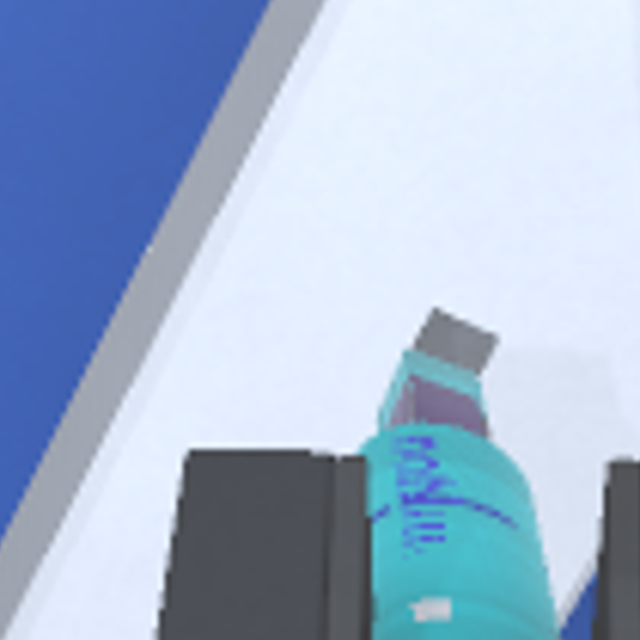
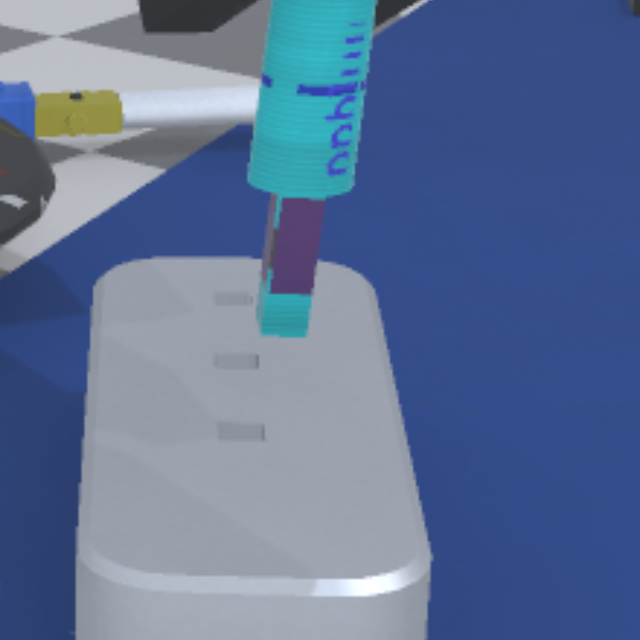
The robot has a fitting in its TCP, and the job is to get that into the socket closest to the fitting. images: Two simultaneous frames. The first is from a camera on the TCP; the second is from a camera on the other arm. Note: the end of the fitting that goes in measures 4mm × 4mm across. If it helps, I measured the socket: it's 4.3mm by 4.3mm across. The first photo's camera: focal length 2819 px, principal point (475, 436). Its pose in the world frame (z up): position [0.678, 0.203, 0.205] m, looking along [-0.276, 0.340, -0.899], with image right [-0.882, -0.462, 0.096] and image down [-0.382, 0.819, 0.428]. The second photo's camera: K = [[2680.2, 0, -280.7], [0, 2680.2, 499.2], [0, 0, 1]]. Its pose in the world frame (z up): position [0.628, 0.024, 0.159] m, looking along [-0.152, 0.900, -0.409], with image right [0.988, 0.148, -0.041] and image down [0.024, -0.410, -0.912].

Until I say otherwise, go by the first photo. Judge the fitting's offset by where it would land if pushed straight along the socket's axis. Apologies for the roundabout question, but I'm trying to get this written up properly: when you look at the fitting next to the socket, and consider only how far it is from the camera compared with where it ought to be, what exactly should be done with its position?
Move it farther from the camera

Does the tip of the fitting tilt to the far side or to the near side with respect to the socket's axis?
Far side

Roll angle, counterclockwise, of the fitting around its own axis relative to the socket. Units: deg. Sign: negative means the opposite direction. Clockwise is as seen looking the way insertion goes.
4.8

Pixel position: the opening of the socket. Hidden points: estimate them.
(449, 354)

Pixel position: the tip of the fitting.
(427, 395)

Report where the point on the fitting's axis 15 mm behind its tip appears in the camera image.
(443, 501)

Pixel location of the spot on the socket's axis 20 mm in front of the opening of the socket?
(485, 520)

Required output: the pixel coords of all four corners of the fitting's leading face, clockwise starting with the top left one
(405, 346), (478, 373), (448, 443), (376, 416)

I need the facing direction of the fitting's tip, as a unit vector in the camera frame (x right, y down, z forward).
[-0.07, -0.34, 0.94]

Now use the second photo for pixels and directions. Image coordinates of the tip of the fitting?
(280, 327)

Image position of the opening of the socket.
(241, 431)

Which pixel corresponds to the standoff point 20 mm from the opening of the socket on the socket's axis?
(249, 222)

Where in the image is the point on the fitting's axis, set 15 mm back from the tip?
(301, 170)

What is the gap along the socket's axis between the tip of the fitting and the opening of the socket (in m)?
0.0106

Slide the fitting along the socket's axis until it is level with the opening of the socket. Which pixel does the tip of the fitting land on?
(275, 437)

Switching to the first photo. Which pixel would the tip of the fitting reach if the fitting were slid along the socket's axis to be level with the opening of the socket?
(411, 314)
